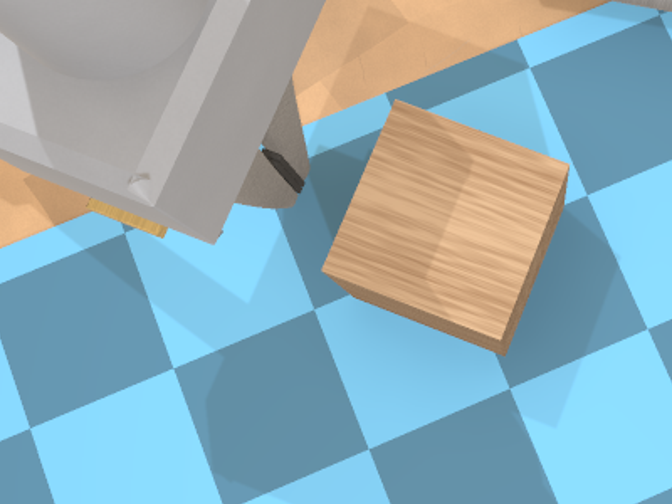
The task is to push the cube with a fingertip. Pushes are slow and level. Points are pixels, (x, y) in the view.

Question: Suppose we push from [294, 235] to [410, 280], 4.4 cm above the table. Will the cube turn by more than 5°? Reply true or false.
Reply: true
